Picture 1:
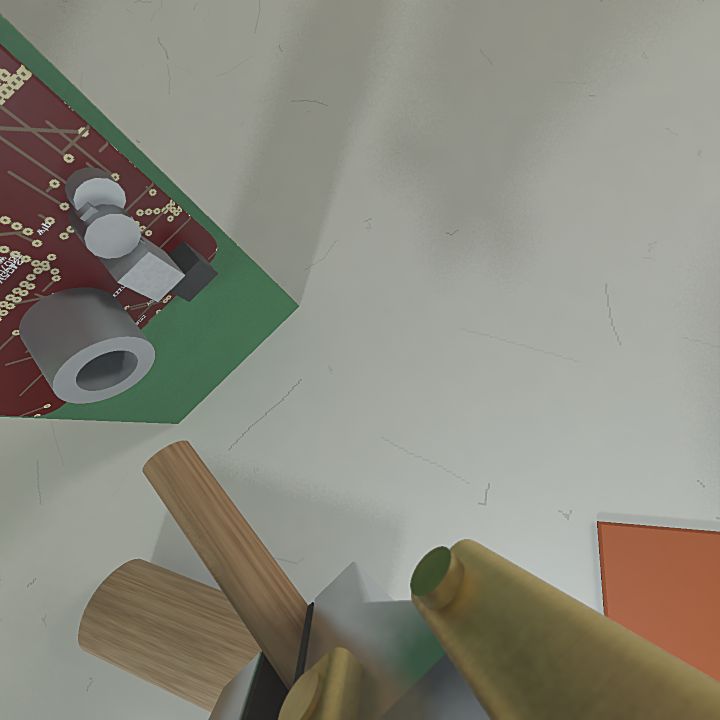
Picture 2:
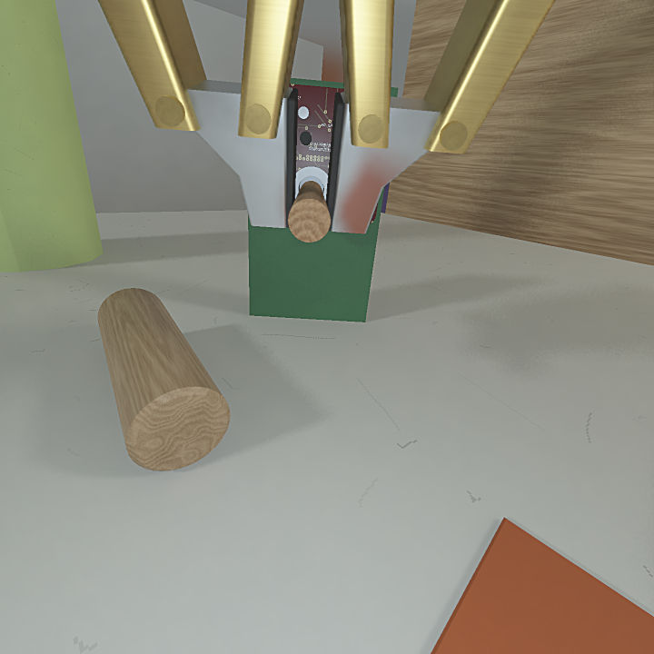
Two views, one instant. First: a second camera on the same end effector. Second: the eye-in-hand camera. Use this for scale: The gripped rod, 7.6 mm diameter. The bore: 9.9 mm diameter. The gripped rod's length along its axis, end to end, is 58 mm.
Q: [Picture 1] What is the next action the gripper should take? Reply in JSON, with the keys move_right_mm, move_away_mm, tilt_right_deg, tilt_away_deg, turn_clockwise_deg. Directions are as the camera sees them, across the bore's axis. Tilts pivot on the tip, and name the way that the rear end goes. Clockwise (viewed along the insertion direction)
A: {"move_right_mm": 0.1, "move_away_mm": 0.2, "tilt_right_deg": 0, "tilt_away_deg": 0, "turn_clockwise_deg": 0}
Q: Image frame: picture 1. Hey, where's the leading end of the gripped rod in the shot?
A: [166, 456]
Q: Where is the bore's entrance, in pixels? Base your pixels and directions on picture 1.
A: [108, 371]
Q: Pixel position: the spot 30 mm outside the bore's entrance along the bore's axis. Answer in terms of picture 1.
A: [203, 509]
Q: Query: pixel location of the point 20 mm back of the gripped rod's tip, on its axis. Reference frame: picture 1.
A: [240, 562]
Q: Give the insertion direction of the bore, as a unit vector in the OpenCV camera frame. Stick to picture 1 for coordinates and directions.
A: [-0.67, -0.69, 0.28]
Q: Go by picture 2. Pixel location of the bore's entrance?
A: [311, 189]
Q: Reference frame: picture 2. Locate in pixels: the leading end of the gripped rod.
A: [310, 193]
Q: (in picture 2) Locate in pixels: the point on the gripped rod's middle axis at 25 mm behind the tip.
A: [310, 201]
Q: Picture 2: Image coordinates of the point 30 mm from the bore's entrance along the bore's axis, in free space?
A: [310, 196]
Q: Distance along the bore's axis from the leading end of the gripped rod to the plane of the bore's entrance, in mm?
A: 20 mm
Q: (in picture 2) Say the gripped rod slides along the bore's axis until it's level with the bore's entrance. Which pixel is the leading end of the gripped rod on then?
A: [311, 189]
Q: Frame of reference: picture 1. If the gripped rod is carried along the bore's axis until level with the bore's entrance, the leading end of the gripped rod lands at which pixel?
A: [107, 370]
